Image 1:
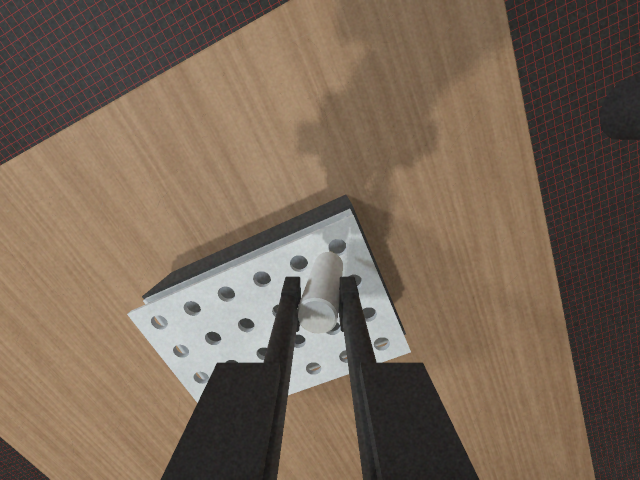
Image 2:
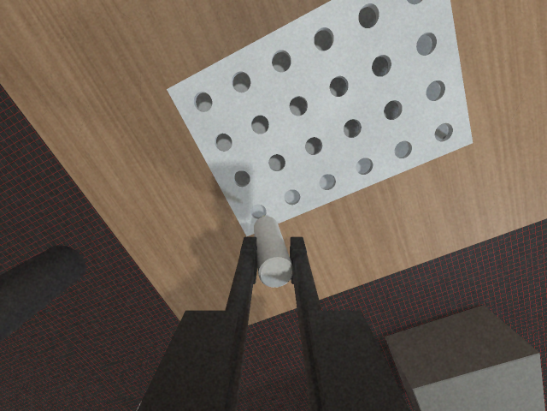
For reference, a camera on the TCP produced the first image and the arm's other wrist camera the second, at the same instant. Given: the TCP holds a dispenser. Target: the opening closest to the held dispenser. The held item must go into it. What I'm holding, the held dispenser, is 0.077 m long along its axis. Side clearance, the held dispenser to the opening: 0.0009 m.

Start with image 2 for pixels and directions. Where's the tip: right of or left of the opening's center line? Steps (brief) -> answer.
Tip at [263, 216], opening at [258, 211]
Gap along the axis ≈ 11.6 mm
Pushed straight in, it lands at [264, 211]
Its miss has a component of 5.6 px right
Scale that way ≈ 1.15 px/mm
Offset = 5.6 / 1.15 = 4.9 mm
Final answer: right
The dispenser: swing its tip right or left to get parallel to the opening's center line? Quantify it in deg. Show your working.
Tip at [263, 216]
50 mm back along its center line: [270, 247]
If it were straight, that would be at [260, 247]
The difference has a component of 10.2 px right
At about 1.63 px/mm, that's 10.2 / 1.63 = 6.3 mm
Its tail end leans asin(6.3 / 50) = 7° that way, so its tip points left
Final answer: right, 7°
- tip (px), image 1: [331, 253]
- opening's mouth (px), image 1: [337, 247]
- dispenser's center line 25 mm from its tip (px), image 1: [328, 267]
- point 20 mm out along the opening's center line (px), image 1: [339, 257]
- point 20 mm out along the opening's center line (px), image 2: [256, 220]
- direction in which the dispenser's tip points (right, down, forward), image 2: [-0.13, -0.33, 0.94]
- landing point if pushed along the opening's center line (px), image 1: [330, 247]
